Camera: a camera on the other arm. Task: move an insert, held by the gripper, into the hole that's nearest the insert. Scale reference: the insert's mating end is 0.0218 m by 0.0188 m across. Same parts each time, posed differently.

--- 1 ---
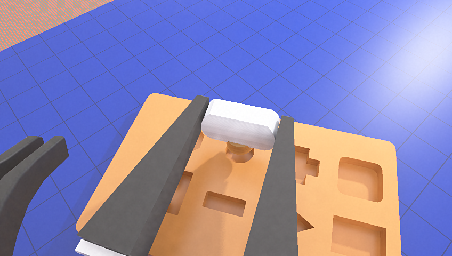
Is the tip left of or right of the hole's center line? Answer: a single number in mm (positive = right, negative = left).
0.0
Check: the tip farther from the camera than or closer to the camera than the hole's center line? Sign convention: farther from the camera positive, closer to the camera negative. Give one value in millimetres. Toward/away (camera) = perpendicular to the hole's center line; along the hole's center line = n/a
0.0
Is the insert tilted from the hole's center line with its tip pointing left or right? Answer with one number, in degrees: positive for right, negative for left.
0
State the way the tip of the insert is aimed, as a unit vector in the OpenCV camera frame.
[0.03, 0.56, 0.83]

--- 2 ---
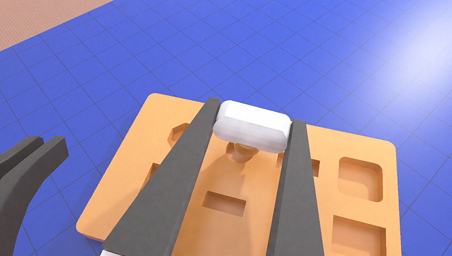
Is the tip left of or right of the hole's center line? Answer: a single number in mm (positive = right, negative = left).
4.8
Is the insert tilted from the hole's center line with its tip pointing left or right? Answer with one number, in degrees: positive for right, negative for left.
-6
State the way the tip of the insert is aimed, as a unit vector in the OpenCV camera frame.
[-0.08, 0.54, 0.84]

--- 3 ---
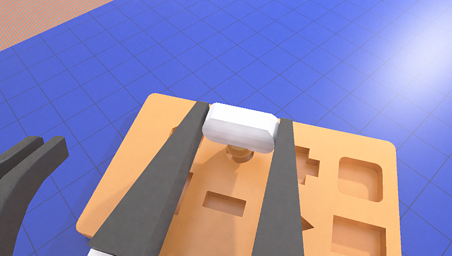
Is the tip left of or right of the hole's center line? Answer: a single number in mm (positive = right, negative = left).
0.0
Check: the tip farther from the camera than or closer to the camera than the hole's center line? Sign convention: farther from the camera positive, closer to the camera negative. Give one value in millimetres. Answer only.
0.1
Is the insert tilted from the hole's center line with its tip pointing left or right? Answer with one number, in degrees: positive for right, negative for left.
0
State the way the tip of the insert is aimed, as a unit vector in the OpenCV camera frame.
[0.02, 0.57, 0.82]

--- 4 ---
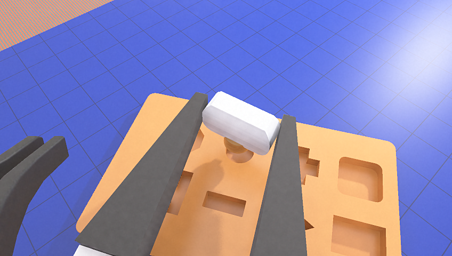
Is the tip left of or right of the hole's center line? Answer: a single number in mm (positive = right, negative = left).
-1.7
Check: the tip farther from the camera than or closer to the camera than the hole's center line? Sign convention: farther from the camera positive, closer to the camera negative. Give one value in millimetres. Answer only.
-0.7
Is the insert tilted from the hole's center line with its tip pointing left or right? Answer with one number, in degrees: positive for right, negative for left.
-4
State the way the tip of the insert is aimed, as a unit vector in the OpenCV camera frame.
[-0.04, 0.55, 0.84]

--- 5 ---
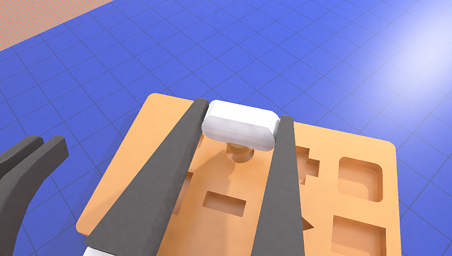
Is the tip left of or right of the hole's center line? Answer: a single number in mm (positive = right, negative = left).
0.0
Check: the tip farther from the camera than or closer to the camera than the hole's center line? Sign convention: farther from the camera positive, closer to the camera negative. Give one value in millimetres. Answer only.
0.0
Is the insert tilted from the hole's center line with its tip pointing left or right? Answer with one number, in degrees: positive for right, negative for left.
0
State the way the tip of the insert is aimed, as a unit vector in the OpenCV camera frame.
[0.02, 0.56, 0.83]

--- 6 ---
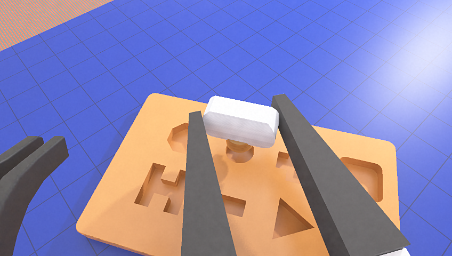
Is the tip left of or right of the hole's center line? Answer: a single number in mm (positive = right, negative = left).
-0.2
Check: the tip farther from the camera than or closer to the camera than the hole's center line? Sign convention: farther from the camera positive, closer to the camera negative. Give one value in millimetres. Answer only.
0.6
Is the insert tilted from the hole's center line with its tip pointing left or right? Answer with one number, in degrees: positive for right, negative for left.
0
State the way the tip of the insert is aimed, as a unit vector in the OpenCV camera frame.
[0.02, 0.56, 0.83]

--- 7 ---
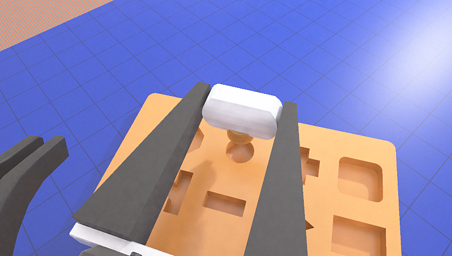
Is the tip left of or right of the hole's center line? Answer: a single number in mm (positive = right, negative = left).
0.4
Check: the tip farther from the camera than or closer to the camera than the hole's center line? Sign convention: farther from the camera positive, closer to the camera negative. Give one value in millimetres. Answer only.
3.1
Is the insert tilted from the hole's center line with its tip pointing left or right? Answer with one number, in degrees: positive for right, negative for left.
-1
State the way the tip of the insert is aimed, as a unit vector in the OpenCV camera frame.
[0.01, 0.60, 0.80]

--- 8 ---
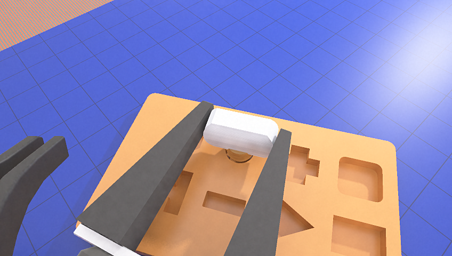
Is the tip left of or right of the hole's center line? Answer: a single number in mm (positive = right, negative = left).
0.2
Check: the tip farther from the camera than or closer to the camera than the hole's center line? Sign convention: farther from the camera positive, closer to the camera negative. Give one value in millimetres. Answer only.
0.0
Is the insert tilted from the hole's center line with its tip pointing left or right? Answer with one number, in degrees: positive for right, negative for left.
0
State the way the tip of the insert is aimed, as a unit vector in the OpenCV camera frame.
[0.02, 0.56, 0.83]
